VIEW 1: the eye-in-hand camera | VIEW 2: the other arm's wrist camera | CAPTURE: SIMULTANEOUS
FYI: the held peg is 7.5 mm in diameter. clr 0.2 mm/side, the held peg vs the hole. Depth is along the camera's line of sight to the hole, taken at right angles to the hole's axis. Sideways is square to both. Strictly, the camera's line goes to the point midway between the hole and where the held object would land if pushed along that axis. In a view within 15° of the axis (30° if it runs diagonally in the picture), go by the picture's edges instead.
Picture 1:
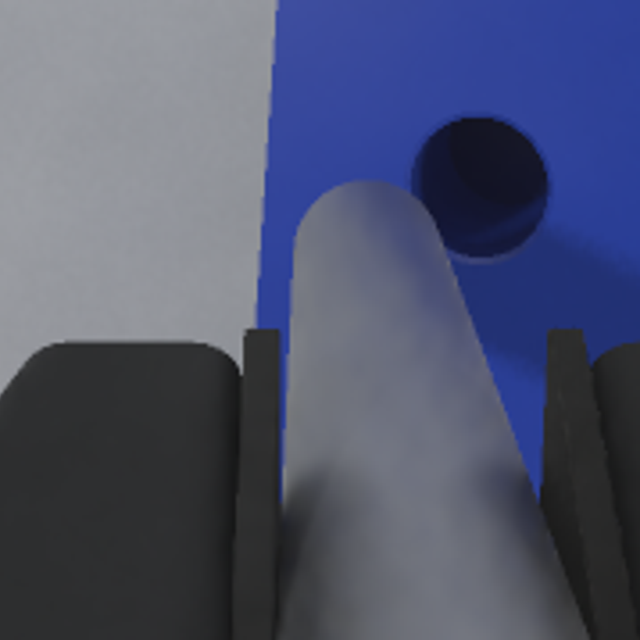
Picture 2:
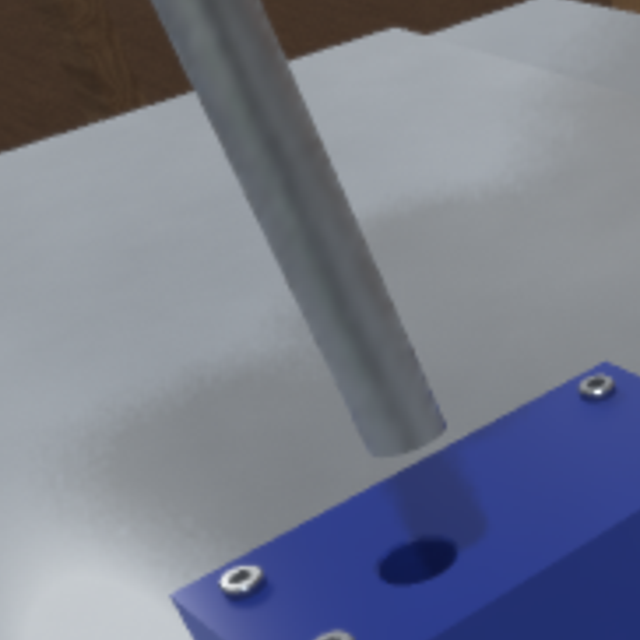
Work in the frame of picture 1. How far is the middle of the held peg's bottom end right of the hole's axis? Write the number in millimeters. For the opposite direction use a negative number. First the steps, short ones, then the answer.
Tip at (368, 255), hole at (478, 188)
Gap along the axis ≈ 14.9 mm
Pushed straight in, it lands at (405, 211)
Its miss has a component of 73.1 px left
Scale that way ≈ 17.61 px/mm
Offset = 73.1 / 17.61 = 4.2 mm
Answer: -4.2
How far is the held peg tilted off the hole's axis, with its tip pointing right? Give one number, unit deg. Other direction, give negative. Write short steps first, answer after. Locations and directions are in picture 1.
Tip at (368, 255)
50 mm back along its center line: (414, 558)
If it were straight, that would be at (110, 555)
The difference has a component of 299.7 px right
At about 35.65 px/mm, that's 299.7 / 35.65 = 8.4 mm
Its rear end leans asin(8.4 / 50) = 10° that way, so its tip points left
Answer: -10
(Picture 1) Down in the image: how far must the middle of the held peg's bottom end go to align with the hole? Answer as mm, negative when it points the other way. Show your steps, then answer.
Tip at (368, 255), hole at (478, 188)
Gap along the axis ≈ 14.9 mm
Pushed straight in, it lands at (405, 211)
Its miss has a component of 25.4 px down in the image
Scale that way ≈ 18.02 px/mm
Offset = 25.4 / 18.02 = 1.4 mm
Answer: -1.4
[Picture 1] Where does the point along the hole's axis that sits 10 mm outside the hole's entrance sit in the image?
(460, 214)
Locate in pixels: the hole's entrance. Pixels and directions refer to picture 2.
(417, 559)
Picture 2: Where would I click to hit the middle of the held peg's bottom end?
(407, 438)
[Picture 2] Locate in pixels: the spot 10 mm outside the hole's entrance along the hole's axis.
(385, 476)
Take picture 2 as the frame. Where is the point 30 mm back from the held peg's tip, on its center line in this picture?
(256, 110)
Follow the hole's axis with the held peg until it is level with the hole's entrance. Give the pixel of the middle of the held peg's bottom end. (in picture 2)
(453, 565)
